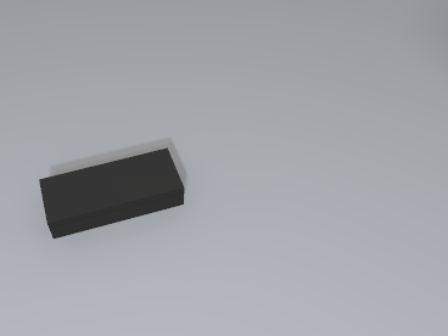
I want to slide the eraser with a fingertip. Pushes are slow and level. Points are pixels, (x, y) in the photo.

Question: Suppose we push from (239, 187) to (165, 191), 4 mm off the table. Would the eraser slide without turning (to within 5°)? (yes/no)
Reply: yes
